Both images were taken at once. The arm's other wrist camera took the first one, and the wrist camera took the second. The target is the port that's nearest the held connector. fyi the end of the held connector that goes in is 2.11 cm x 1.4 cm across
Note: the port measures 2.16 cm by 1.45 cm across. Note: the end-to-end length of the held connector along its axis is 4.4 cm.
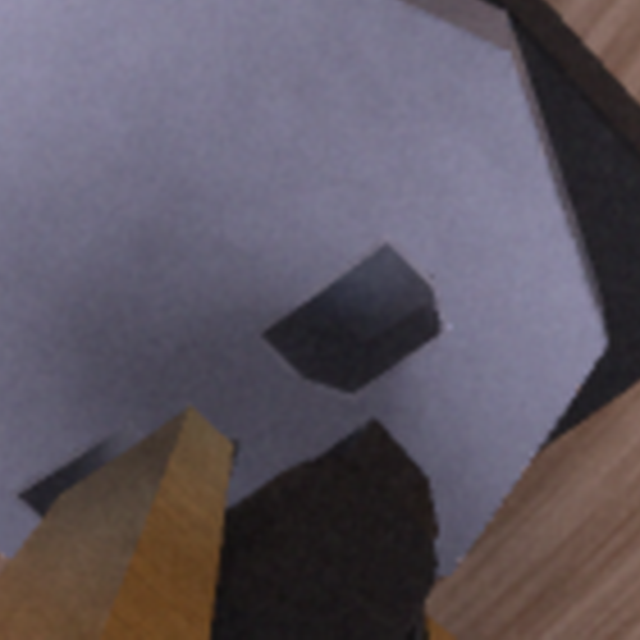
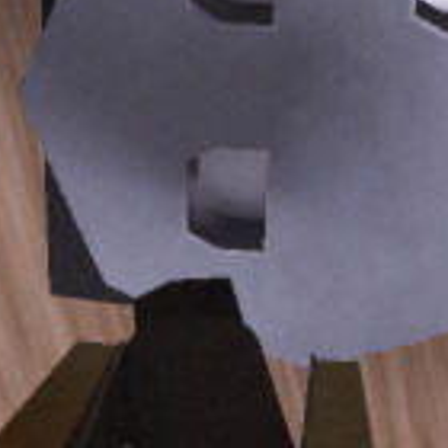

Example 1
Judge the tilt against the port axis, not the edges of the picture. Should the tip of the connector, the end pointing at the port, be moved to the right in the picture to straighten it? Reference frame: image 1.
No
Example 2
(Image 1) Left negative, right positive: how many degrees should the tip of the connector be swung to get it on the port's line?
-12.0°
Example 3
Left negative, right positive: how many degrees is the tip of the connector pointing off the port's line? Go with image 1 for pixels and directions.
12.0°
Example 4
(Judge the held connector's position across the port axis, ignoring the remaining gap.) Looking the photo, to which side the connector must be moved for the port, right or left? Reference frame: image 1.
Left
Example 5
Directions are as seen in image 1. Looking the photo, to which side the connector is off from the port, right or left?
Right
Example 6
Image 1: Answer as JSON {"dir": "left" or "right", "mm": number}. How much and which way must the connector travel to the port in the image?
{"dir": "left", "mm": 1.2}
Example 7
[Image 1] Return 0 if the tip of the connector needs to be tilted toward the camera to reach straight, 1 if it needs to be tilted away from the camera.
0
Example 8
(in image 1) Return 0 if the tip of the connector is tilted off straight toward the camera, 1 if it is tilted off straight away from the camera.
1
